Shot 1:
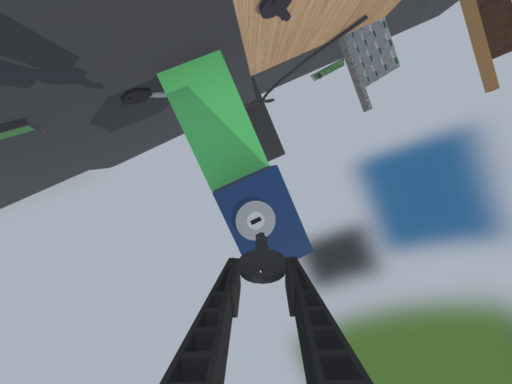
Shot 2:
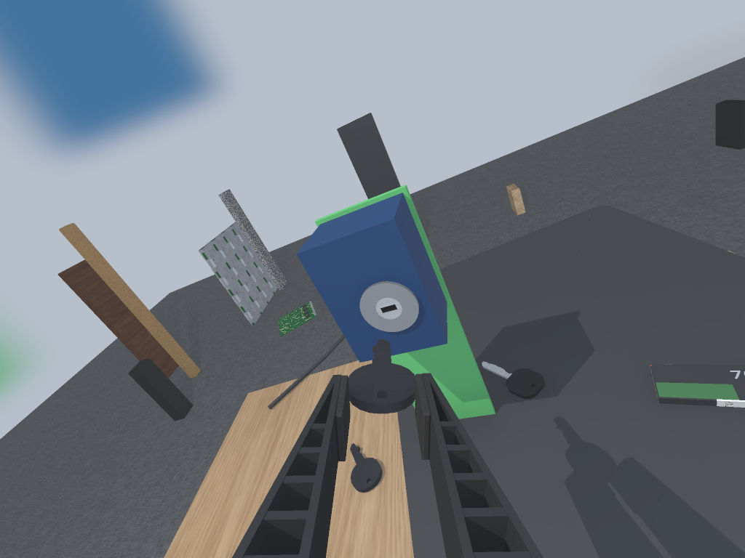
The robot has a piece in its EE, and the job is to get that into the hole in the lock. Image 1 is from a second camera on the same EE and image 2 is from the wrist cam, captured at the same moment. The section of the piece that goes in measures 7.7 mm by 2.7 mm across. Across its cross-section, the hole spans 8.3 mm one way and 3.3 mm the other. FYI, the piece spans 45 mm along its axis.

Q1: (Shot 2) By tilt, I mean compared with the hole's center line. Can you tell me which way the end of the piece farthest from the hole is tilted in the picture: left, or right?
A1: Right

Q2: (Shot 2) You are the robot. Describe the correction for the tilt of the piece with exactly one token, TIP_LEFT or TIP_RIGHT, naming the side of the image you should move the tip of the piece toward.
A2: TIP_RIGHT

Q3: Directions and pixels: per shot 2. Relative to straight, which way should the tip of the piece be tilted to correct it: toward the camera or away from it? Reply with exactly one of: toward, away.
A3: toward

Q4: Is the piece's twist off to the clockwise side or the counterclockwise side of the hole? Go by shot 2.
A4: clockwise

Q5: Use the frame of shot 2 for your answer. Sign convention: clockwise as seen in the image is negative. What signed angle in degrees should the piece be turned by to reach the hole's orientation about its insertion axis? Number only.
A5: 22

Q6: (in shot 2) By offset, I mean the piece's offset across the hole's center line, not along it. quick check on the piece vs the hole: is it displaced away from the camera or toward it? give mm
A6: toward the camera, 2.9 mm

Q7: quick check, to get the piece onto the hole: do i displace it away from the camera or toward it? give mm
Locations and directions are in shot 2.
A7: away from the camera, 2.9 mm
